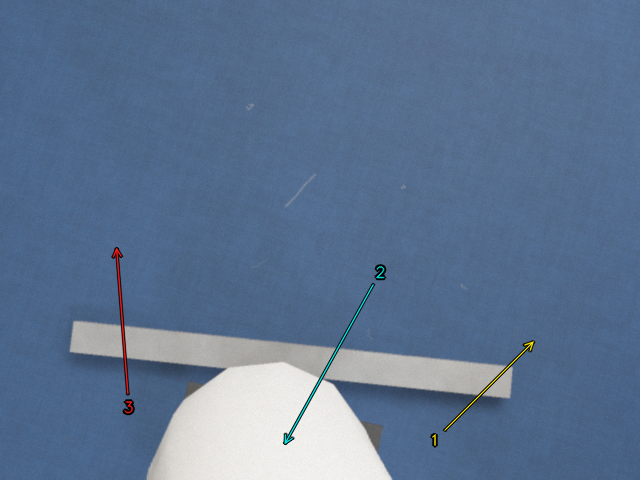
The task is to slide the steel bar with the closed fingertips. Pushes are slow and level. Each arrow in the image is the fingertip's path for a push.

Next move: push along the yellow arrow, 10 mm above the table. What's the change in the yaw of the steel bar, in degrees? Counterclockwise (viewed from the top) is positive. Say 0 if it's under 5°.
13
